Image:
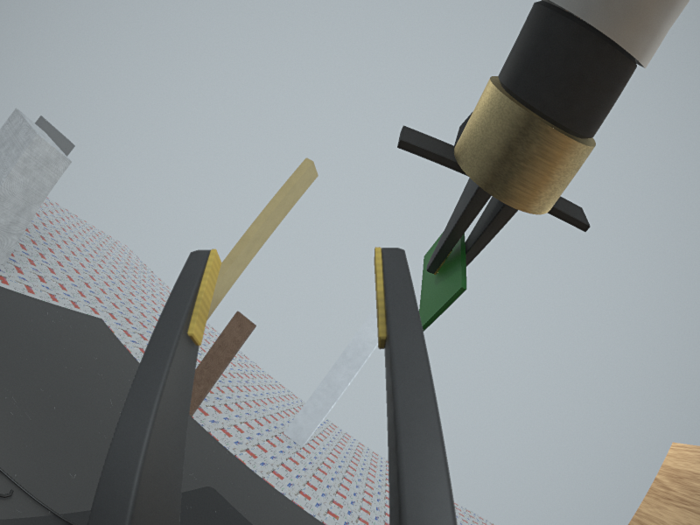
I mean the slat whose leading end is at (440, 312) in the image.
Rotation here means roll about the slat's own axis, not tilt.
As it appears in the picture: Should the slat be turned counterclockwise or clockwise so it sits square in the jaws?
counterclockwise
